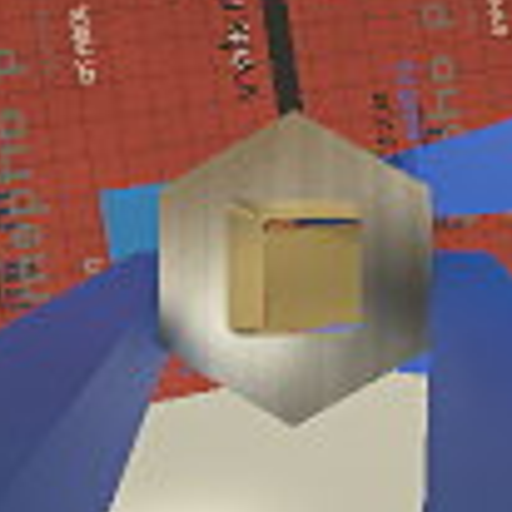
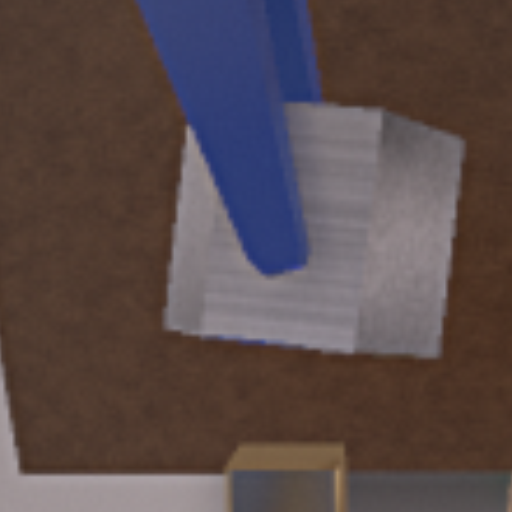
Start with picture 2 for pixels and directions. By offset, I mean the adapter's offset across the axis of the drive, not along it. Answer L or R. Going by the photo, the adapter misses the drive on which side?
R
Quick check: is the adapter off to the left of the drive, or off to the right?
It's off to the right.
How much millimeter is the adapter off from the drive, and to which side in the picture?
1.6 mm to the right
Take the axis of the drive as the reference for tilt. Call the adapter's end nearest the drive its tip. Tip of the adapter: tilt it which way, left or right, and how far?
7° to the right
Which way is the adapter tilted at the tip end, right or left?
Left
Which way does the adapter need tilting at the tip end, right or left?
Right
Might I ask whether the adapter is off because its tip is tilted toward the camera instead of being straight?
Yes
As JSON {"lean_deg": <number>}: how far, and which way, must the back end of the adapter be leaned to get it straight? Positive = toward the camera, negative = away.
{"lean_deg": 6}
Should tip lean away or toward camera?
away
